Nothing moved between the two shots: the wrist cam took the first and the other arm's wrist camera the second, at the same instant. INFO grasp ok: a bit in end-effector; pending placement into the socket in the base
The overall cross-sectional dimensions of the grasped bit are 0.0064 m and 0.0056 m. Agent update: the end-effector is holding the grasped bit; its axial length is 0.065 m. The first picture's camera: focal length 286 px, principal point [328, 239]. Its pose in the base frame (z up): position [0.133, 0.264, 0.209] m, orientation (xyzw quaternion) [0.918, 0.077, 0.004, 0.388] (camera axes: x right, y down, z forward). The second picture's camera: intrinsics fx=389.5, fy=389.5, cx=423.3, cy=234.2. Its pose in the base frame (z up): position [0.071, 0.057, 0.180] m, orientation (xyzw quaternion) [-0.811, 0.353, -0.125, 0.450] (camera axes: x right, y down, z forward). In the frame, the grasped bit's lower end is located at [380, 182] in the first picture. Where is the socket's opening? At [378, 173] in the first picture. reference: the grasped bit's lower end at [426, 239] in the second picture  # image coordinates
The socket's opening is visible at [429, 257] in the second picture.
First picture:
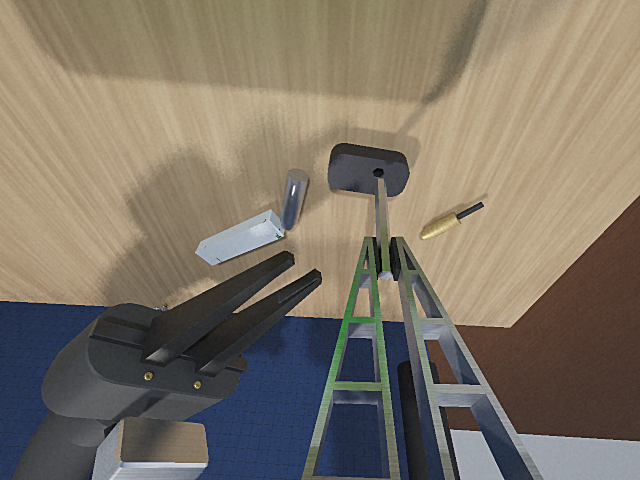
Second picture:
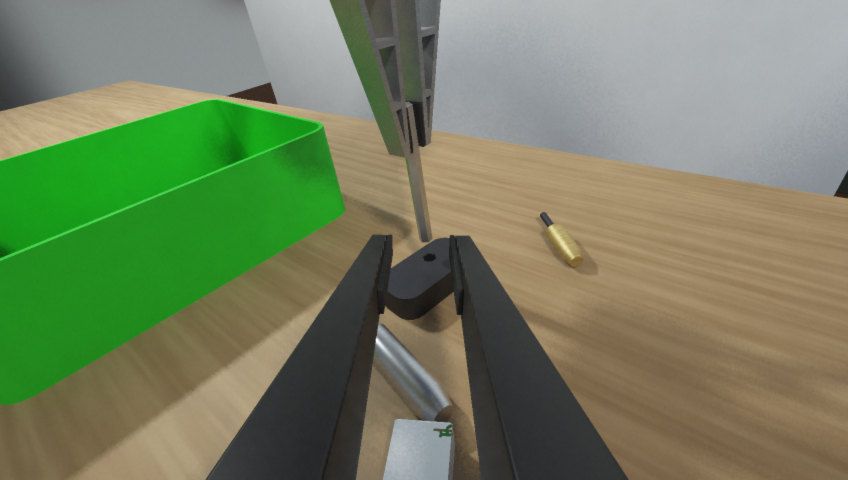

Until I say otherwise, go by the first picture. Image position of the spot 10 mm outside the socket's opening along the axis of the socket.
[379, 182]

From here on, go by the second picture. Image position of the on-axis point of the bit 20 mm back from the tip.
[420, 204]

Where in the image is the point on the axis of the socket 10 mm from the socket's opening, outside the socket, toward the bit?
[427, 240]

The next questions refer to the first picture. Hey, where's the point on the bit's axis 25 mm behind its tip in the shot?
[381, 211]

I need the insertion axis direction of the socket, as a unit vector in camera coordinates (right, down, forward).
[0.05, -0.71, 0.70]

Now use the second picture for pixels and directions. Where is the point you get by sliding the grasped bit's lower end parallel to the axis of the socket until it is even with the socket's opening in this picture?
[428, 256]

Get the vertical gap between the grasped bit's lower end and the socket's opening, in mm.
10.4

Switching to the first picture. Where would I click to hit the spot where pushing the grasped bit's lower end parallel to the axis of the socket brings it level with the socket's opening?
[378, 172]

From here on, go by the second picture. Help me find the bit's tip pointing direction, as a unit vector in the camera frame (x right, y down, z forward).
[0.13, 0.80, 0.59]

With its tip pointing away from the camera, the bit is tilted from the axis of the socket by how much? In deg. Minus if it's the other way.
2

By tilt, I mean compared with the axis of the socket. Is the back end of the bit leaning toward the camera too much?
Yes

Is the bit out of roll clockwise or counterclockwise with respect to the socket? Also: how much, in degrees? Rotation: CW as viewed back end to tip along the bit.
9 degrees counterclockwise

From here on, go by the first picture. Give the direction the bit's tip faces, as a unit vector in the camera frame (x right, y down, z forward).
[0.09, -0.72, 0.69]

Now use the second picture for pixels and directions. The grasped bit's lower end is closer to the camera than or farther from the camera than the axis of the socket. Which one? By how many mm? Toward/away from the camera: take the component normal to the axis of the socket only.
0.6 mm farther
